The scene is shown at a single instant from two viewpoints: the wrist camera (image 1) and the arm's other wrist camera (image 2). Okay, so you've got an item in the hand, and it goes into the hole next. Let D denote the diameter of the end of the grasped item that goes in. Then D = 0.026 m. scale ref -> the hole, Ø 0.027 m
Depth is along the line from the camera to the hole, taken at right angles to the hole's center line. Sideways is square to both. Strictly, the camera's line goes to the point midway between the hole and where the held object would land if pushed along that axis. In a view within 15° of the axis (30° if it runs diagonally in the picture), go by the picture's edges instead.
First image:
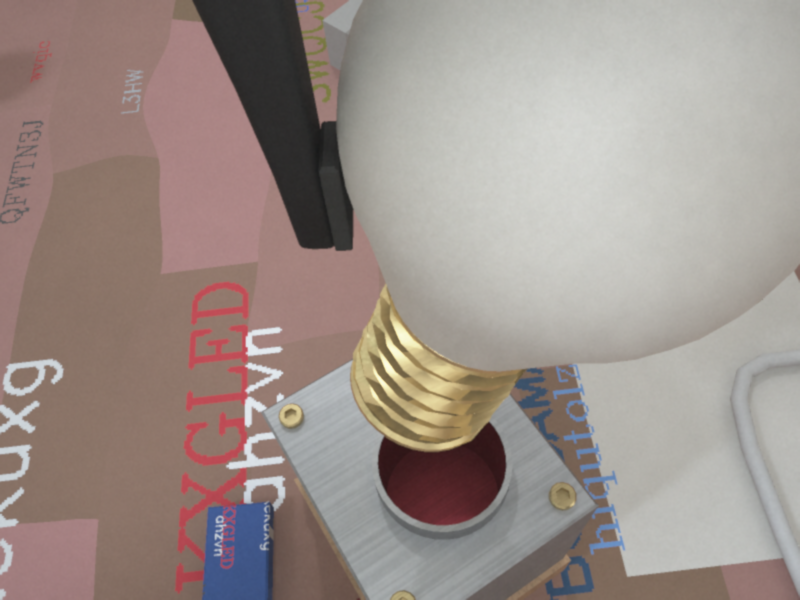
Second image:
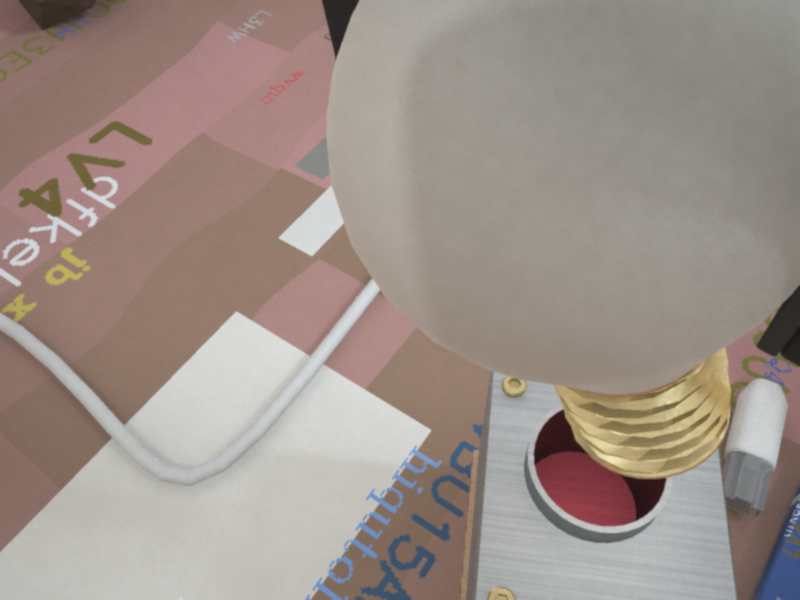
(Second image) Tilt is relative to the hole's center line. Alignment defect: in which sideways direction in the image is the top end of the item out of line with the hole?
Left

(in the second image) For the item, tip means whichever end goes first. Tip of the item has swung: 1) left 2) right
2

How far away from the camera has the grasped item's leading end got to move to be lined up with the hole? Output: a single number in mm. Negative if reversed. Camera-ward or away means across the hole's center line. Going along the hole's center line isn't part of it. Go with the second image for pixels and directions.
2.9

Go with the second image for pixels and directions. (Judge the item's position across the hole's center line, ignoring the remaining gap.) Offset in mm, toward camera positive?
2.9 mm

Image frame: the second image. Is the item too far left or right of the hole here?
right

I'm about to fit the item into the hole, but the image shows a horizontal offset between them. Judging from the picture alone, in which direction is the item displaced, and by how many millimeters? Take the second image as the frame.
Right, 3.5 mm.

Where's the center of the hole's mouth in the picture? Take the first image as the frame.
(441, 460)

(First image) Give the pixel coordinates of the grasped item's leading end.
(418, 387)

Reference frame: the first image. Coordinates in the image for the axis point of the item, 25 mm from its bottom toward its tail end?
(471, 300)

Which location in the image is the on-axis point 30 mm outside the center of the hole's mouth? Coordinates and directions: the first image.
(440, 403)

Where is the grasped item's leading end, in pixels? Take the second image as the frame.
(648, 412)

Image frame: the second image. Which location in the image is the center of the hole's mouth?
(599, 461)

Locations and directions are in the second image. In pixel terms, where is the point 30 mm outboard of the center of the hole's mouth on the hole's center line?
(633, 392)

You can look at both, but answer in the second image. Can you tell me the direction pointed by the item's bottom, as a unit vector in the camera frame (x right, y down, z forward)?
[0.38, 0.63, 0.68]

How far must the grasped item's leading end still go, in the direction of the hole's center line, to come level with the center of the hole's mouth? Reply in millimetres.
31.3 mm

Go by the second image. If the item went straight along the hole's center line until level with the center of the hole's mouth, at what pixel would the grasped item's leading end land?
(609, 481)

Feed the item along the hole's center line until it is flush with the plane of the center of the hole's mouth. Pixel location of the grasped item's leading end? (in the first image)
(423, 449)
